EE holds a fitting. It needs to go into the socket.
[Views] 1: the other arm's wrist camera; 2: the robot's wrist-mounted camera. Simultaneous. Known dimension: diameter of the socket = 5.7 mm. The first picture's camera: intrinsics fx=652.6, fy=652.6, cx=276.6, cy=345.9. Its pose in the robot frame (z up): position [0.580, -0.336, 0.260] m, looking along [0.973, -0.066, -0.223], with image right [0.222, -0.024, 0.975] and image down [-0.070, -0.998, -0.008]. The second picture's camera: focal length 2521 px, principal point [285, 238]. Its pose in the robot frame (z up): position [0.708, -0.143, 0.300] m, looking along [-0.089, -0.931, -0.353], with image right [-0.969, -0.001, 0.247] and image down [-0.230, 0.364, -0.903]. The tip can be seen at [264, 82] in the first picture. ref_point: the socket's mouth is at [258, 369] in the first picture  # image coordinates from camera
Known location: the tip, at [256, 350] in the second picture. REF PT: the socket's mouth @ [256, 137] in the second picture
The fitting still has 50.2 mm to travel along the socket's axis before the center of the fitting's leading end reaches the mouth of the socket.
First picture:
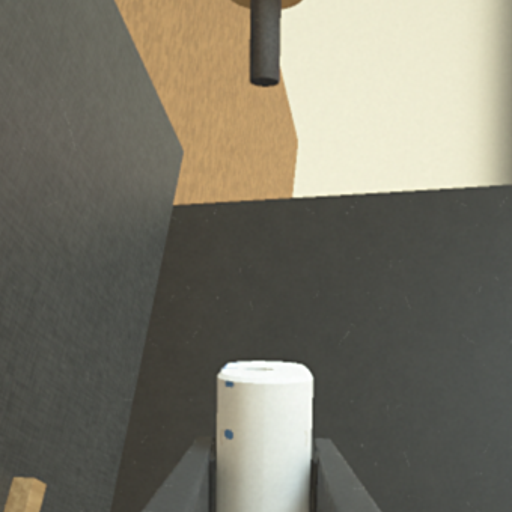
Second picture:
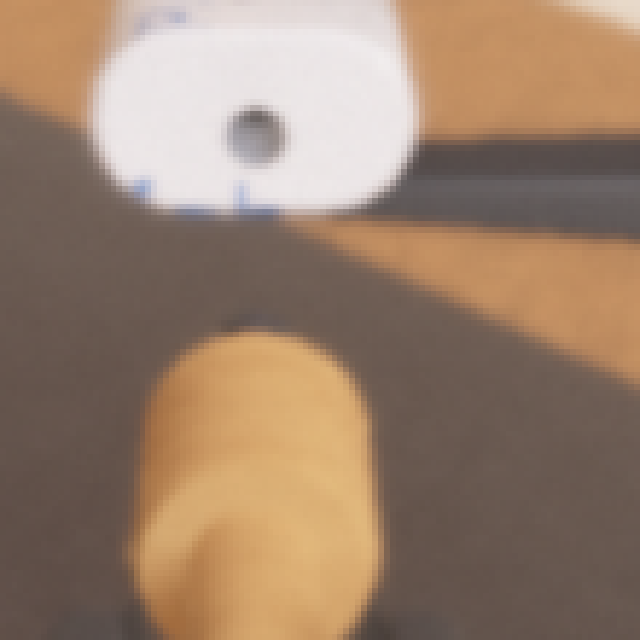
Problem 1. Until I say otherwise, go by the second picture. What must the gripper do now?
It's lined up and straight, so guide it straight in.
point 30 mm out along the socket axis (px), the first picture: [261, 200]
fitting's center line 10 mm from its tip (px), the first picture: [265, 22]
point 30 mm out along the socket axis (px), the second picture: [256, 252]
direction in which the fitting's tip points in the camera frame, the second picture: [-0.01, -0.32, 0.95]
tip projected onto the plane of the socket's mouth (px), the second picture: [256, 136]
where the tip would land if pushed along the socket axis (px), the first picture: [259, 369]
